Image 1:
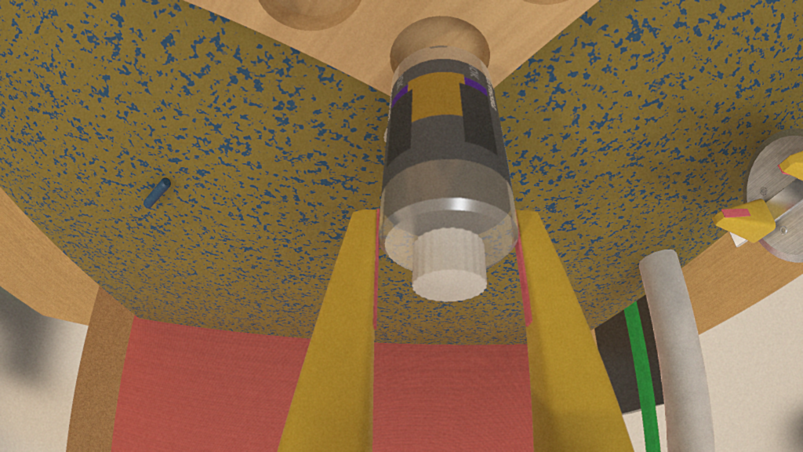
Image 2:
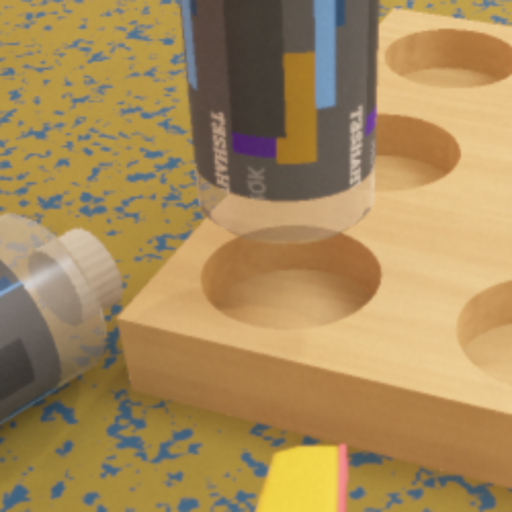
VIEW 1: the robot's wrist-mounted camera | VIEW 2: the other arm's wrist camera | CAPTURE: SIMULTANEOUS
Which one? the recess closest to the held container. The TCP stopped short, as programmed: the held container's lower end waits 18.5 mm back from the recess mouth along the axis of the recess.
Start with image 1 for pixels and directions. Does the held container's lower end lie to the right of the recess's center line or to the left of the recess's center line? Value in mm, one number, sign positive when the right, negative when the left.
-0.6
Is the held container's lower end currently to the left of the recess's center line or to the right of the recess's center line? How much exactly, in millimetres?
Left, 0.6 mm
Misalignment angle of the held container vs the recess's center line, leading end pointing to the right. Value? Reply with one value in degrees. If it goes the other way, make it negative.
2
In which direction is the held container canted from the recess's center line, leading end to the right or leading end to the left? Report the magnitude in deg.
Right, 2°
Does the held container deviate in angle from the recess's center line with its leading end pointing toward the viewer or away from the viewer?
Away
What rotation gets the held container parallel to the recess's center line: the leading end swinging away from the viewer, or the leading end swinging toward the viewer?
Toward
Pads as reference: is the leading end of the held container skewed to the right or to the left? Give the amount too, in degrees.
Right, 2°
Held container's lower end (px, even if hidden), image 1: (441, 85)
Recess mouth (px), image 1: (440, 59)
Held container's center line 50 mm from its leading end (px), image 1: (446, 181)
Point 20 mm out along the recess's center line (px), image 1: (443, 87)
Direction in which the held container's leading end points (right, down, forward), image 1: [0.04, -0.83, 0.56]
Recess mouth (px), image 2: (291, 274)
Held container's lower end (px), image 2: (286, 203)
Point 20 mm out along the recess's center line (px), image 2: (286, 199)
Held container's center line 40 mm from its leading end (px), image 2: (280, 20)
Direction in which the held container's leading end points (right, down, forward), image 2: [-0.04, 0.73, 0.69]
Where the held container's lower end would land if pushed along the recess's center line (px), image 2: (291, 272)
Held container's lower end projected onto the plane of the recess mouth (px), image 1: (438, 58)
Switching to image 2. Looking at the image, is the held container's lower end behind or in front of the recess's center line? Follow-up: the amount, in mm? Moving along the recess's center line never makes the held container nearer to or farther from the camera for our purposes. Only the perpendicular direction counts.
Behind, 0.6 mm
